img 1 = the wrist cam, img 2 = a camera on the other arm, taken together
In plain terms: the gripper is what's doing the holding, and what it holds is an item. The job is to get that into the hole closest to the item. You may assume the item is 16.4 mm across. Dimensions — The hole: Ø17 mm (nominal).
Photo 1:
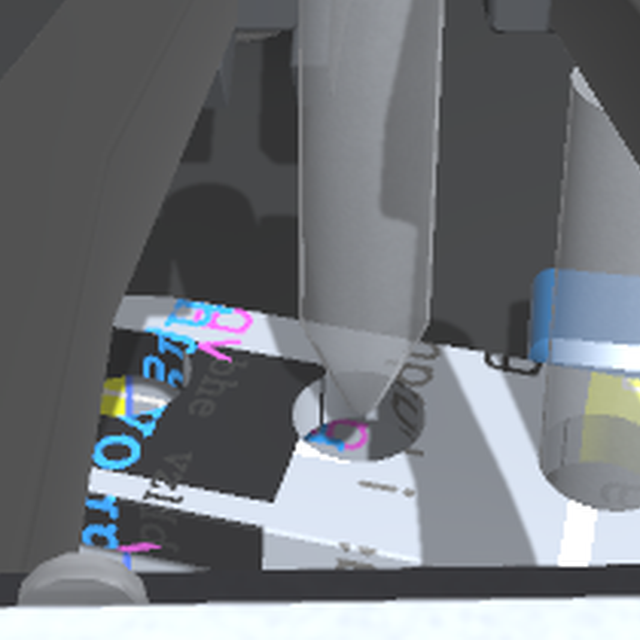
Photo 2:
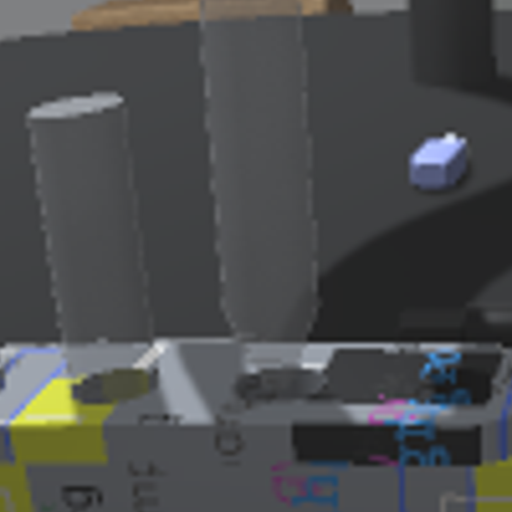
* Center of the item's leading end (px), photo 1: (362, 401)
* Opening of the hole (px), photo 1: (359, 414)
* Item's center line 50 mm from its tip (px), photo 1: (369, 75)
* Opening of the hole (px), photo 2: (280, 384)
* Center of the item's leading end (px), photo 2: (277, 387)
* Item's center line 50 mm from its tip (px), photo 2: (256, 109)
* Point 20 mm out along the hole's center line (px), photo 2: (270, 279)
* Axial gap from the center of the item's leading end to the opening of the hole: 0.3 mm
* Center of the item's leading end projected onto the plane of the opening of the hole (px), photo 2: (278, 389)
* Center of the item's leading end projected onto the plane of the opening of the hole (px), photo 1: (362, 403)
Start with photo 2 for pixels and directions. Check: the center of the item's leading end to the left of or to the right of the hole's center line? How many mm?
Left, 0.5 mm
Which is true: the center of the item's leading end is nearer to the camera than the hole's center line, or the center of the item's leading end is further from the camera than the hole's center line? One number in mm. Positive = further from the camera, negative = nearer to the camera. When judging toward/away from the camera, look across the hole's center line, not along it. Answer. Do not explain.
-2.1
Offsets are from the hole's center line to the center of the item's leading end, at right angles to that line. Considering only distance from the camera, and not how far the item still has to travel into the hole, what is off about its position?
It is too close to the camera
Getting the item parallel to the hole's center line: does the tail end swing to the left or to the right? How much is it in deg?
Left, 1 deg
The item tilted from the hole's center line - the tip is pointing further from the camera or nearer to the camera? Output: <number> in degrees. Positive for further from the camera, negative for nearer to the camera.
-4
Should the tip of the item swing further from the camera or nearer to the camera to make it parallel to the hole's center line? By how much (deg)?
Further, 4 deg
